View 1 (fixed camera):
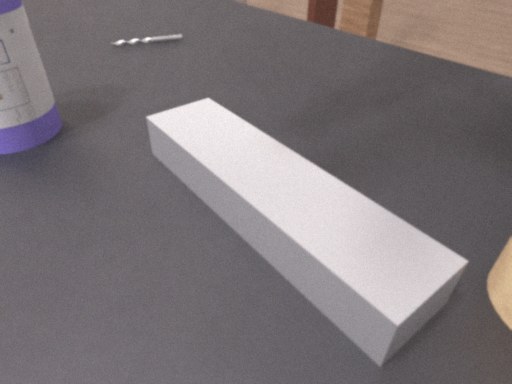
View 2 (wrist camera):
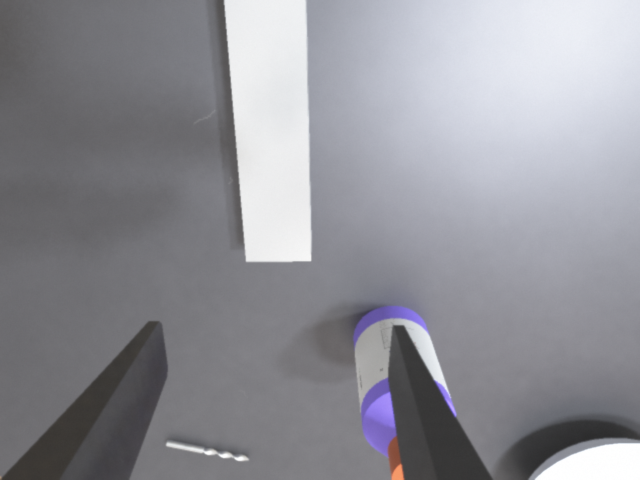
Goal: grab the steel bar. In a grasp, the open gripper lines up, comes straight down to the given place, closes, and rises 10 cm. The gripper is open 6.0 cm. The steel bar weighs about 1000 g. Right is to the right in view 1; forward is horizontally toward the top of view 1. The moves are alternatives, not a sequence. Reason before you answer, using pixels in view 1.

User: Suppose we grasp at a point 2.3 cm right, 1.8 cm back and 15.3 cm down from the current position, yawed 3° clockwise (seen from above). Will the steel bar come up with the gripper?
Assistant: Open fingertips: [194, 213] and [315, 165]
Their height above the table: 1.9 cm
Way in: clear.
The fingers overlap it by 0.3 cm from their tips.
Width at the pads: 3.8 cm
Once gripped, the pads press on it head-on.
Weight: about 1000 g
Center of mass: [269, 193], 0.3 cm horizontally from the middle of where it's gripped
The pads can hold that.
Answer: Yes

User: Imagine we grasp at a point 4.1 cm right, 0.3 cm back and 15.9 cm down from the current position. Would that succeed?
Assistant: Open fingertips: [246, 204] and [346, 158]
Their height above the table: 1.3 cm
Way in: a finger hits the steel bar at [257, 195].
Answer: No
